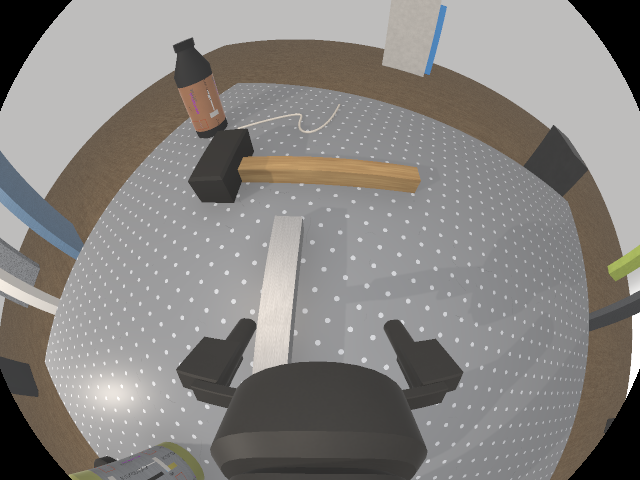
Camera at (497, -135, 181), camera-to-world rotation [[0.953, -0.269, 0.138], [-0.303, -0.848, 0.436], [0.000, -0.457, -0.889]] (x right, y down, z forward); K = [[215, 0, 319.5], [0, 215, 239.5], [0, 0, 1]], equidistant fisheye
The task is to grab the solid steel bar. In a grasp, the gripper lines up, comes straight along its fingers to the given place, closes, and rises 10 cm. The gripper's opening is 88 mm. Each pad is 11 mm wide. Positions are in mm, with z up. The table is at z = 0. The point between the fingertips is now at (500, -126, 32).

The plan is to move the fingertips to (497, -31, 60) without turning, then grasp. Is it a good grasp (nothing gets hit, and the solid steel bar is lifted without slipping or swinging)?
No

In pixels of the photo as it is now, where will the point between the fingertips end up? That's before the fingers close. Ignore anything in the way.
(276, 196)

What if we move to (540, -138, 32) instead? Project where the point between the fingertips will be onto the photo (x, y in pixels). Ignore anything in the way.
(380, 325)

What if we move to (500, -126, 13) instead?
(320, 329)

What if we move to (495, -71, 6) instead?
(295, 270)

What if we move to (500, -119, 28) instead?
(317, 319)

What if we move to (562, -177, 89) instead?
(474, 364)

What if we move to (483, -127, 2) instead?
(299, 337)
